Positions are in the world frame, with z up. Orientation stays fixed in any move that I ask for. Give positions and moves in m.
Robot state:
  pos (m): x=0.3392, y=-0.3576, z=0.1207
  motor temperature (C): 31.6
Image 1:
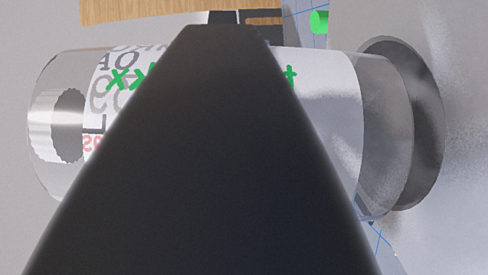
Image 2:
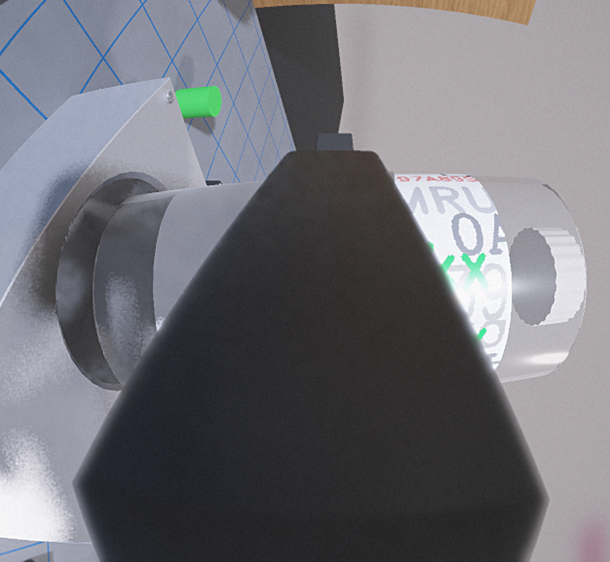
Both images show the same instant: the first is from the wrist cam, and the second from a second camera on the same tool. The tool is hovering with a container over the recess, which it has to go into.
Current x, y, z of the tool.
x=0.3392, y=-0.3576, z=0.1207
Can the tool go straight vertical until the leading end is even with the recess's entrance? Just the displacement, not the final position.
x=0.0000, y=0.0000, z=-0.0084
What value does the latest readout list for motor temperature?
31.6 C
